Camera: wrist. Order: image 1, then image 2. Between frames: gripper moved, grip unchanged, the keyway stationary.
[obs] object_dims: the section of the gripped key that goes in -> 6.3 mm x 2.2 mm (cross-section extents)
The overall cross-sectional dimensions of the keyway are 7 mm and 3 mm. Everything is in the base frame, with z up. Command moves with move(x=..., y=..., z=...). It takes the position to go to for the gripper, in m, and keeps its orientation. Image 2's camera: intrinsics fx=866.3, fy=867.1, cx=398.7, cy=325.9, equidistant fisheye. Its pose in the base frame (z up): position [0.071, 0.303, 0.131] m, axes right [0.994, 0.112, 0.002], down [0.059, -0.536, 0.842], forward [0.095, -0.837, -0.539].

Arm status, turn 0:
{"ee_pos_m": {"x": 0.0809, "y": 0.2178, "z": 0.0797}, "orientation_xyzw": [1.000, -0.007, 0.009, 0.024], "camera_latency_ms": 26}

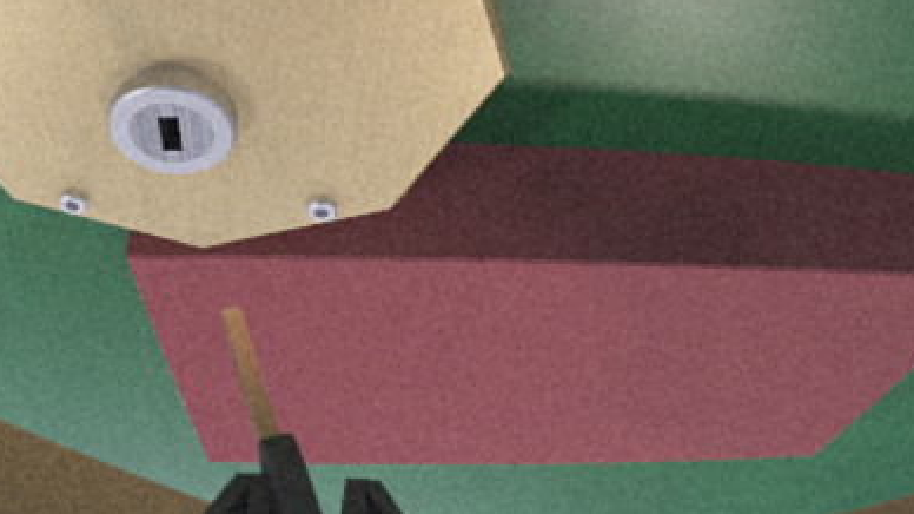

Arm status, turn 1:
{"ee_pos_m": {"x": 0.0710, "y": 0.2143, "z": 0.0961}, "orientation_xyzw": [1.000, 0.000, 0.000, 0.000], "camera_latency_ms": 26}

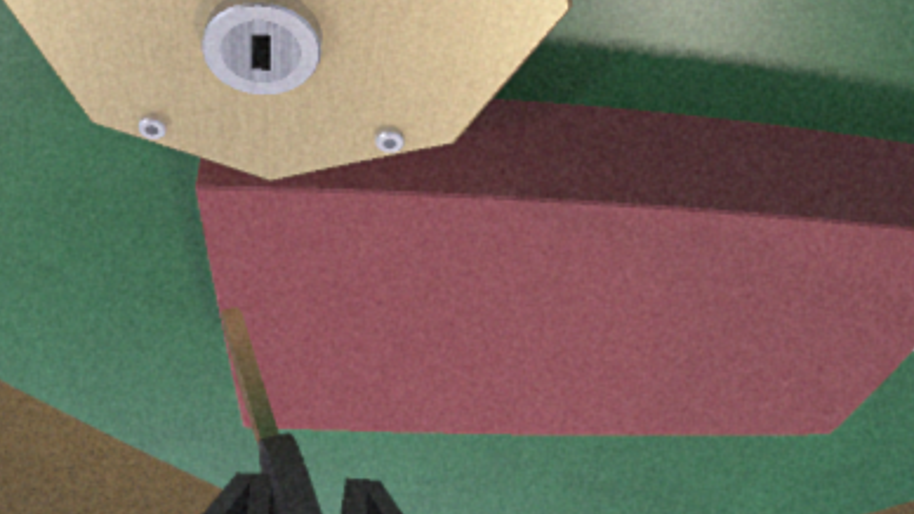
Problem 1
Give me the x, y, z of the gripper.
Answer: {"x": 0.0710, "y": 0.2143, "z": 0.0961}
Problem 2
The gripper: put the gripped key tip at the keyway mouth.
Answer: move(x=0.0710, y=0.2228, z=0.0548)
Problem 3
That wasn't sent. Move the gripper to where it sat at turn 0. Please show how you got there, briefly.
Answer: Now at {"x": 0.0710, "y": 0.2143, "z": 0.0961}
Move by {"x": 0.0099, "y": 0.0035, "z": -0.0164}
x: 0.0710 + 0.0099 = 0.0809
y: 0.2143 + 0.0035 = 0.2178
z: 0.0961 - 0.0164 = 0.0797
Final answer: move(x=0.0809, y=0.2178, z=0.0797)
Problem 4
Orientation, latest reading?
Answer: [1.000, 0.000, 0.000, 0.000]
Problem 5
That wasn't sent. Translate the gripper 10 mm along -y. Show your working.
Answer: Now at {"x": 0.0710, "y": 0.2143, "z": 0.0961}
Move by {"x": 0.0000, "y": -0.0100, "z": 0.0000}
x: 0.0710 + 0.0000 = 0.0710
y: 0.2143 - 0.0100 = 0.2043
z: 0.0961 + 0.0000 = 0.0961
Final answer: move(x=0.0710, y=0.2043, z=0.0961)
